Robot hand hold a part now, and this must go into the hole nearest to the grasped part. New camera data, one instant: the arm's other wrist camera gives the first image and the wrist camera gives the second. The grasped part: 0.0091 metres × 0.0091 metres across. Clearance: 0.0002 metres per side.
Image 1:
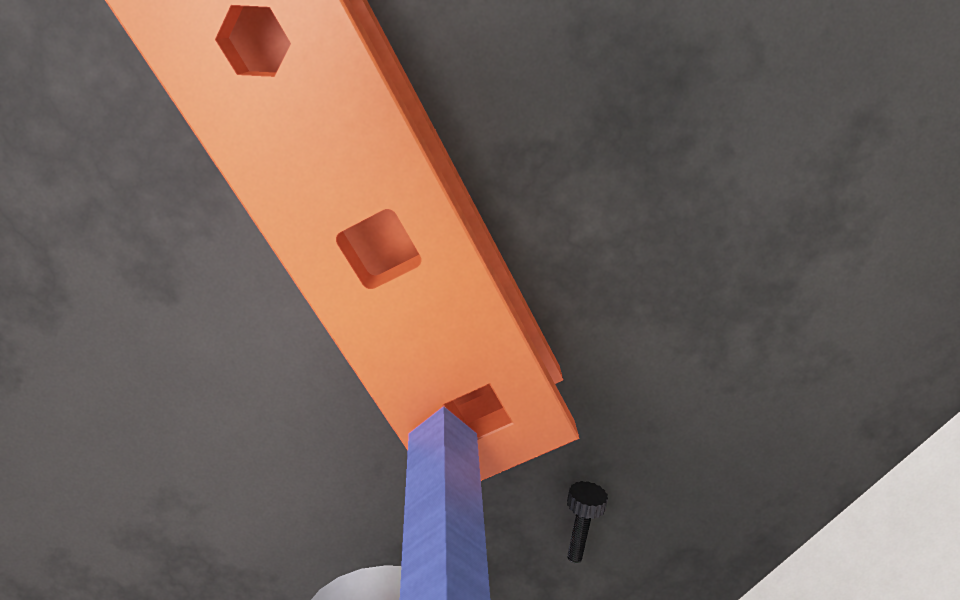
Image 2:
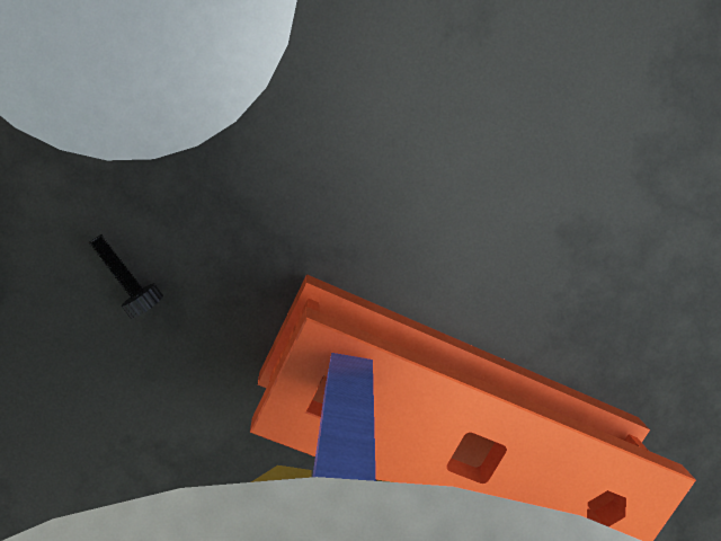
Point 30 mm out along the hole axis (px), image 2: (340, 485)

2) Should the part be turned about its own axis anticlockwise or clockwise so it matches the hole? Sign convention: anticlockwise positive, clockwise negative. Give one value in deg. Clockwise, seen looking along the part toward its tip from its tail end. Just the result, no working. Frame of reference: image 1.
-16

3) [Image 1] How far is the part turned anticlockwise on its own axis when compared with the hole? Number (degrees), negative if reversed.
16
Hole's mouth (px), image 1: (478, 414)
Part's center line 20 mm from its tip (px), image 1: (443, 512)

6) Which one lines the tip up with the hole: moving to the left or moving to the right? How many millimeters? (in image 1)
6.7 mm right
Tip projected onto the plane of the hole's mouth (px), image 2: (348, 373)
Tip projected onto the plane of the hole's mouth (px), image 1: (443, 431)

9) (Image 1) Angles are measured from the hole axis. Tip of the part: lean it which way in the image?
Right

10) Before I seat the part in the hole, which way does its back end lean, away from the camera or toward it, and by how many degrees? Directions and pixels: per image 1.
Away from the camera, by 5 degrees.

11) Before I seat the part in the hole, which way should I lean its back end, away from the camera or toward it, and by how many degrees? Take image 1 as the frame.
Toward the camera, by 5 degrees.
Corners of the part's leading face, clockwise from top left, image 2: (331, 352), (372, 359), (365, 397), (324, 390)

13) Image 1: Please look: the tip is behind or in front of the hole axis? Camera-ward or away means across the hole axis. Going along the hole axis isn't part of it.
Behind
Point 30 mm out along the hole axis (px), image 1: (482, 524)
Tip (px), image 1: (442, 433)
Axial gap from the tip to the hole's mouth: 0.7 mm
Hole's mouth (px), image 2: (334, 402)
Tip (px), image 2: (348, 375)
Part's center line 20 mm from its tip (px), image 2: (345, 418)

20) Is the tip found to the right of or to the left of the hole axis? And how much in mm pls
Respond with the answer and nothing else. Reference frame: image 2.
3.7 mm right

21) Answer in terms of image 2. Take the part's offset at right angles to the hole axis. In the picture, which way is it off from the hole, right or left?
right
